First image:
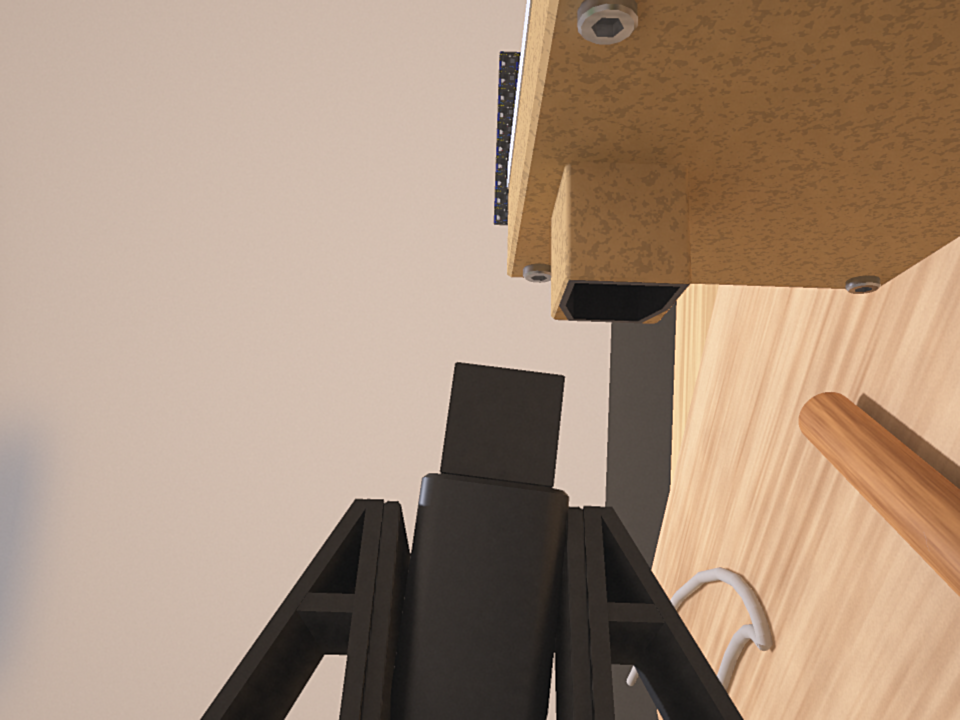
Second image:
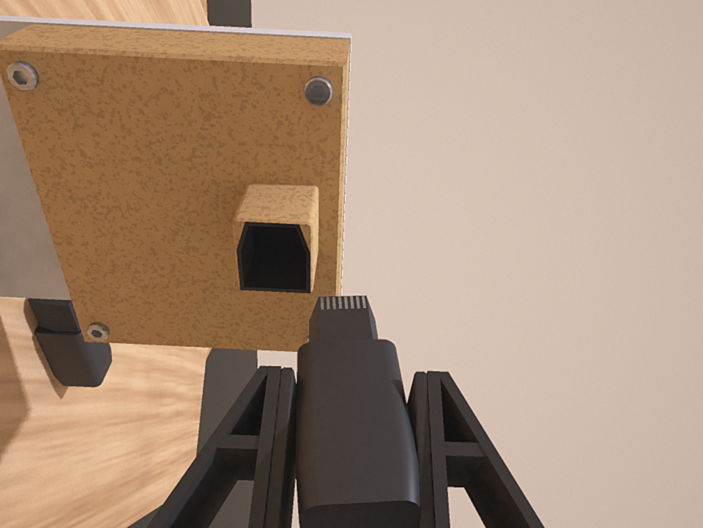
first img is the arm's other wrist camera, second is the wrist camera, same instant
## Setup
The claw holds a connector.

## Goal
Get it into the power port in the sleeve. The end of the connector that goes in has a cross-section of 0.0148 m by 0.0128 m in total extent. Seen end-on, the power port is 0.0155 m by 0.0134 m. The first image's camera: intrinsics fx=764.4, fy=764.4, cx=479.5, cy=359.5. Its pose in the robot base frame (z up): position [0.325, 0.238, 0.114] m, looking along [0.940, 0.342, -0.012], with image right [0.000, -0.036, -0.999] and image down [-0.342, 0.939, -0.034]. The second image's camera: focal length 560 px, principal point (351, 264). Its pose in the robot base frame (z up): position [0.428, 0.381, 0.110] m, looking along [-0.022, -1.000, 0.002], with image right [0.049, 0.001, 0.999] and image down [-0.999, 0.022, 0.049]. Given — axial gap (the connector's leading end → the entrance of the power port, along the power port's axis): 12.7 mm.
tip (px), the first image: (508, 381)
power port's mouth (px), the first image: (616, 303)
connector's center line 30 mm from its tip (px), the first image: (477, 634)
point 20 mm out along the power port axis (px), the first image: (618, 450)
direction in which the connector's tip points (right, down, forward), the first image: [0.13, -0.96, 0.24]
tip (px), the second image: (342, 325)
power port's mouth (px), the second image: (273, 258)
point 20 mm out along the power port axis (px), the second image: (258, 323)
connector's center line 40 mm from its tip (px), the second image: (358, 521)
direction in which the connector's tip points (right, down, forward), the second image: [-0.07, -0.58, 0.81]
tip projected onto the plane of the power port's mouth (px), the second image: (344, 285)
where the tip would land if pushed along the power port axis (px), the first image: (510, 284)
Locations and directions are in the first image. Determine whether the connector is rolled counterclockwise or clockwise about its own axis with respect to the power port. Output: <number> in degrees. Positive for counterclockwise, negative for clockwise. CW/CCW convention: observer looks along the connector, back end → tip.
1
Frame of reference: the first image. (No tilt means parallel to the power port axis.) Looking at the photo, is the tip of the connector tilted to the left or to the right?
To the right.
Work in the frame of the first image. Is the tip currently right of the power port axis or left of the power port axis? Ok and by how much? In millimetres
left, 13.9 mm
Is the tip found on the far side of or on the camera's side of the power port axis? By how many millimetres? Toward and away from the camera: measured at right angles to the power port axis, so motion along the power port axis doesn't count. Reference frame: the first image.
camera's side, 7.8 mm
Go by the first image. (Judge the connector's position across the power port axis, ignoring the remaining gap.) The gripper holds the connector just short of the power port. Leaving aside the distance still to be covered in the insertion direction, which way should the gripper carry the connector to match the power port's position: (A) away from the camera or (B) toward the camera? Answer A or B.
A
